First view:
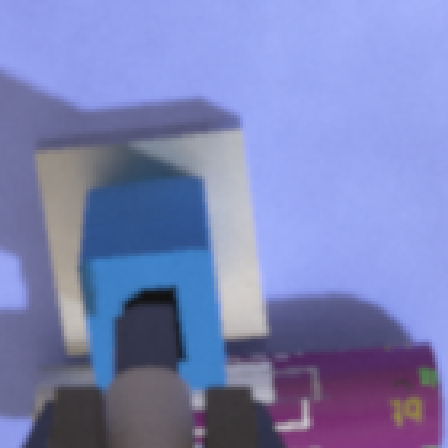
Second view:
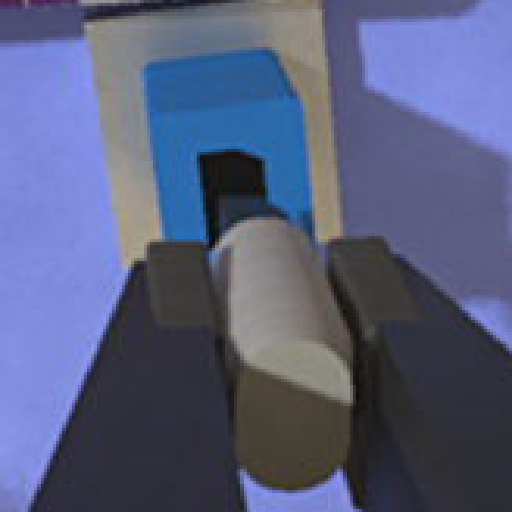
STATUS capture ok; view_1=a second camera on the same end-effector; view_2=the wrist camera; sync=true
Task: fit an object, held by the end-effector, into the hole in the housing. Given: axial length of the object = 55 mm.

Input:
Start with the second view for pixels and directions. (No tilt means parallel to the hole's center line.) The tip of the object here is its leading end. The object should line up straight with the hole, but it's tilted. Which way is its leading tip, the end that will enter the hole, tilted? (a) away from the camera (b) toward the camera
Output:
a
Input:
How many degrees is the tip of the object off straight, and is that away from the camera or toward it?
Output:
7°, away from the camera
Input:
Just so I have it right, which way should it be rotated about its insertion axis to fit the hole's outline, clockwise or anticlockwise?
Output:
Anticlockwise
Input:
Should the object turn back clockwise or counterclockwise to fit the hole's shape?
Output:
counterclockwise
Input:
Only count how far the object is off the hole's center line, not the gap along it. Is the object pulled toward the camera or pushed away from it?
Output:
pushed
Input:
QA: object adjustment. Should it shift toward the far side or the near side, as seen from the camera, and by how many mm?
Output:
Near side, 3.4 mm
